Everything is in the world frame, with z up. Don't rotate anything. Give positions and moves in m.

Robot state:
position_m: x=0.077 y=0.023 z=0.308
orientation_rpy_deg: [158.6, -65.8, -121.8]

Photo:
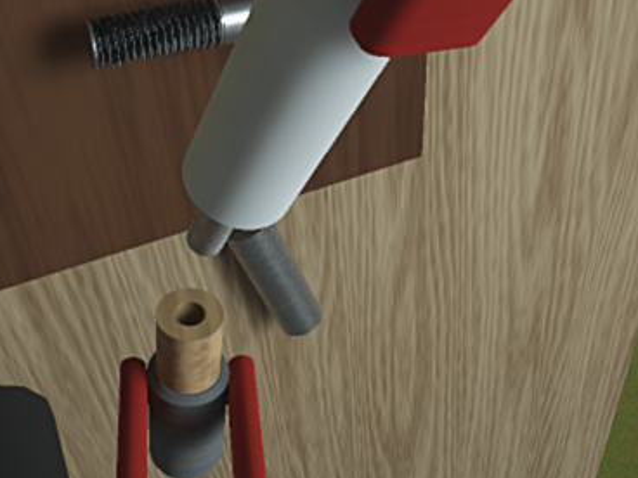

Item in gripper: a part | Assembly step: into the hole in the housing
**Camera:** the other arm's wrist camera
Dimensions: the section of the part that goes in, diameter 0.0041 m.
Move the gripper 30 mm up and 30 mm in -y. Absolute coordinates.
x=0.077 y=-0.007 z=0.338
